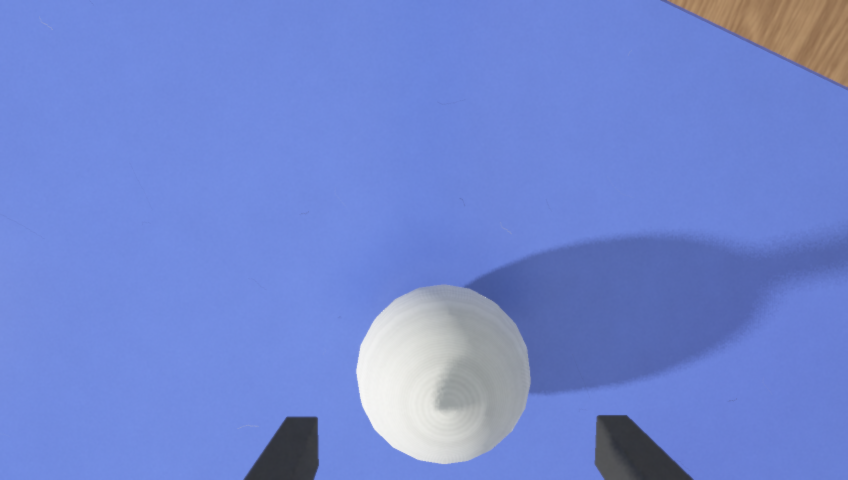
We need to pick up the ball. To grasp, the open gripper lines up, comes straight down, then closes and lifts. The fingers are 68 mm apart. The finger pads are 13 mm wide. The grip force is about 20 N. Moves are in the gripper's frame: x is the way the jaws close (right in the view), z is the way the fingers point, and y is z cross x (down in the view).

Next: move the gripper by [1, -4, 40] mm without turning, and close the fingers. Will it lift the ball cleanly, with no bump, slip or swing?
Yes

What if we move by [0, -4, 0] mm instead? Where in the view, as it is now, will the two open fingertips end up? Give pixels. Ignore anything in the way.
[318, 425] and [596, 424]

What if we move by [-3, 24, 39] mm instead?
[331, 453] and [541, 452]
